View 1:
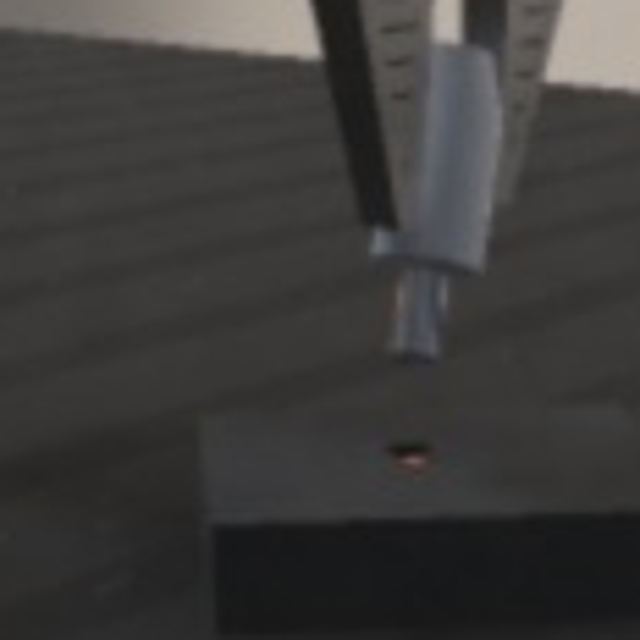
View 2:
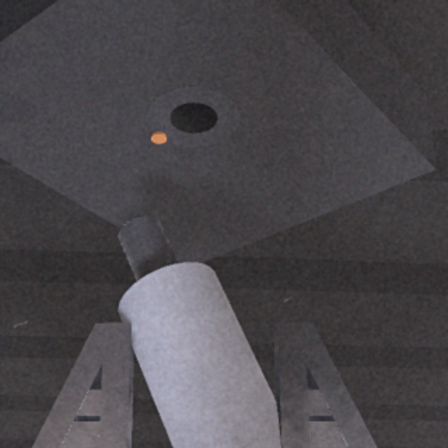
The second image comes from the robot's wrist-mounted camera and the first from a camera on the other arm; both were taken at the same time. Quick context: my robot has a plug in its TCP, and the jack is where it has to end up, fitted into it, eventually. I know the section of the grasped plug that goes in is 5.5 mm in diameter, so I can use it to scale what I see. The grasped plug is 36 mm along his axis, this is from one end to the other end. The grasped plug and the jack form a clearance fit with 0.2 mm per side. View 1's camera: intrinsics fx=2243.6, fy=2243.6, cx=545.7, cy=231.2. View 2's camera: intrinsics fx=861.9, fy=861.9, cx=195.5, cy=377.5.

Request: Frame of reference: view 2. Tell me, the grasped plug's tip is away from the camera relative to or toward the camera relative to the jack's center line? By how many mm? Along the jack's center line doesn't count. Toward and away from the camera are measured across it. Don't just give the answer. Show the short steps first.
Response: View 2: tip at (137, 225), jack at (193, 118)
View 1: tip at (412, 362), jack at (407, 450)
Let g be the gap along the axis, d the offset away from view 2's camera, and s the offset to the right in view 2
s ≈ -6.8 mm
In view 2 it looks 12.9 mm out along the axis: 0.78 g + 0.62 d + 0.02 s = 12.9
In view 1 it looks 9.8 mm out along the axis: 0.96 g - 0.16 d + 0.23 s = 9.8
Solving: g = 12.7 mm, d = 5.1 mm
Final answer: 5.1 mm away

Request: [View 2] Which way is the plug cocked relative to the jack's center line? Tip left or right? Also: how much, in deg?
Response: 21 deg left

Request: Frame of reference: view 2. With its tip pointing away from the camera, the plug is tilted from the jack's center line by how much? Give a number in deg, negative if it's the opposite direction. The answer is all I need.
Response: +6

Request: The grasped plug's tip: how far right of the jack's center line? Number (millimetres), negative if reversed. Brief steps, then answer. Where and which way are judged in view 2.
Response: Tip at (137, 225), jack at (193, 118)
Gap along the axis ≈ 12.6 mm
Pushed straight in, it lands at (139, 141)
Its miss has a component of 53.4 px left
Scale that way ≈ 7.85 px/mm
Offset = 53.4 / 7.85 = 6.8 mm
Final answer: -6.8
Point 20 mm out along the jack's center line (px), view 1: (410, 281)
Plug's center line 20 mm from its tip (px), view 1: (437, 188)
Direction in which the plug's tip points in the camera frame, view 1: [-0.13, 0.97, -0.19]
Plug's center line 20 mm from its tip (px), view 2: (195, 357)
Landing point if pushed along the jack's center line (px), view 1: (410, 471)
